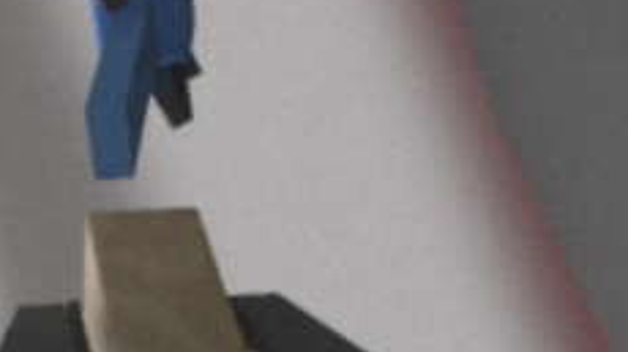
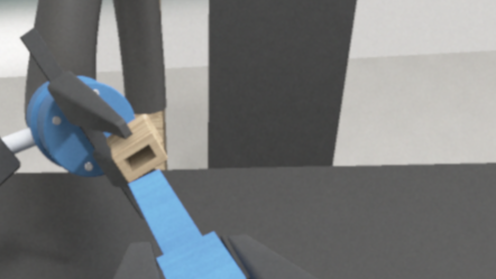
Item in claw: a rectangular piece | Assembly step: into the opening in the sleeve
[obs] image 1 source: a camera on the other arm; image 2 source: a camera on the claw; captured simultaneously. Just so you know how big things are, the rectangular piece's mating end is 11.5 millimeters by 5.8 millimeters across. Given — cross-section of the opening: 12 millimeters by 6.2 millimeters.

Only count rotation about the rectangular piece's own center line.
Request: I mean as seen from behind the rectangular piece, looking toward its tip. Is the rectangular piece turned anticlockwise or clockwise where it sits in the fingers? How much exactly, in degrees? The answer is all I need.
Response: Anticlockwise, 19°
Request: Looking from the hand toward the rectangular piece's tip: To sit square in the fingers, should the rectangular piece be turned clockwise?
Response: Yes
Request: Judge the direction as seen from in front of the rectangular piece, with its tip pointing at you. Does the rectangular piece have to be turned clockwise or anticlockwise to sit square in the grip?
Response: Anticlockwise
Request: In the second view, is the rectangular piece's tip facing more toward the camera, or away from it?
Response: Away
